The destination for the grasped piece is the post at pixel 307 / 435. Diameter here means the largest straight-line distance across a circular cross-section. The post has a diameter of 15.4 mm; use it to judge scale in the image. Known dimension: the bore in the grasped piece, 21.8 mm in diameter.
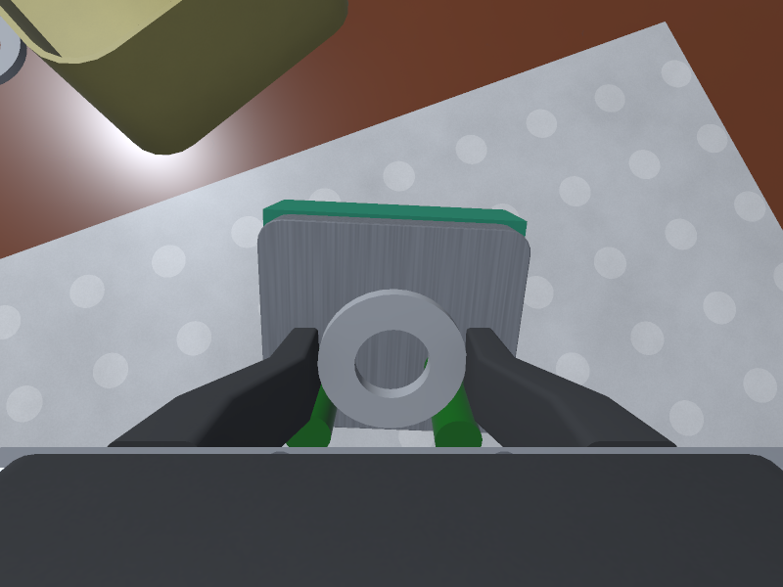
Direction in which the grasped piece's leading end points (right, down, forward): [-0.05, -0.32, 0.95]
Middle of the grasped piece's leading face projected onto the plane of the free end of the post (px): (391, 353)
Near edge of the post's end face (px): (310, 415)
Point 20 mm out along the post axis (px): (294, 479)
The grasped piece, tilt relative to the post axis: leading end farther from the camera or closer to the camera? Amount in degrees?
Closer, 0.2 degrees
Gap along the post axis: 2.6 mm
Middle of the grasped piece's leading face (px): (391, 356)
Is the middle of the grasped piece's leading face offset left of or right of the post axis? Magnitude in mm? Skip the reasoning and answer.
Right, 21.4 mm
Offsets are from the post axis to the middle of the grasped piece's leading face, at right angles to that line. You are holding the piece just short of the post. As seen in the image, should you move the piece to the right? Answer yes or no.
No
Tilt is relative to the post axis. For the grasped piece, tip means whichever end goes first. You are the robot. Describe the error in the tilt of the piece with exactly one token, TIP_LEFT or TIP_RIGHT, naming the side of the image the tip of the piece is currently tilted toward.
TIP_LEFT
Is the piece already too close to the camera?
Yes
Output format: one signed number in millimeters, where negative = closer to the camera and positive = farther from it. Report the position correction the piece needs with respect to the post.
33.7
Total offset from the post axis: 39.9 mm
